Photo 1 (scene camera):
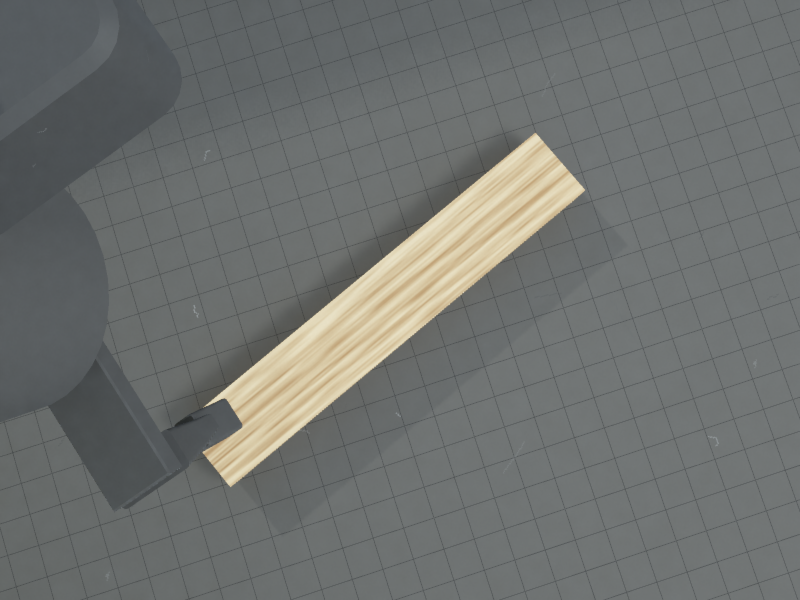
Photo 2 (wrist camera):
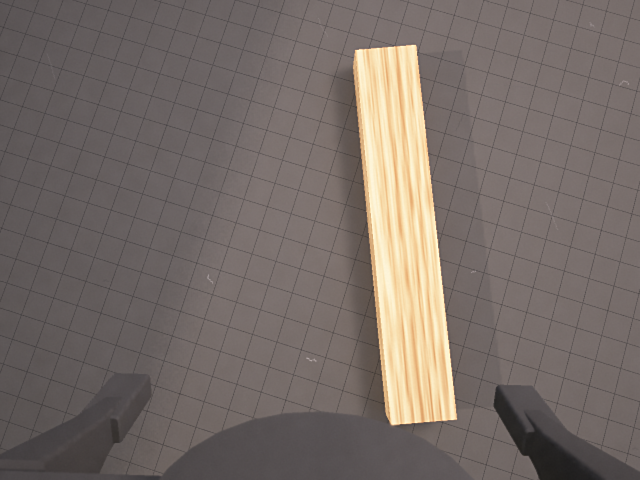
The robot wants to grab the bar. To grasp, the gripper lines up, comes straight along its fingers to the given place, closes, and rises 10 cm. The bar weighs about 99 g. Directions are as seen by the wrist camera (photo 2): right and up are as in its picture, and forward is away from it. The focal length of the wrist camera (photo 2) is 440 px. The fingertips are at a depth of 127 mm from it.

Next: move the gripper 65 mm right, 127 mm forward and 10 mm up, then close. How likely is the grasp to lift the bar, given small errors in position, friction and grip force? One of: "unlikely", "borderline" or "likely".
borderline

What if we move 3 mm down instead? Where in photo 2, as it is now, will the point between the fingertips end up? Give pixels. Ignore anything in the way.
(321, 400)

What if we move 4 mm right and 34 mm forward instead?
(331, 358)

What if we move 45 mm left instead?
(164, 390)

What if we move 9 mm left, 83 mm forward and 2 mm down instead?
(302, 334)
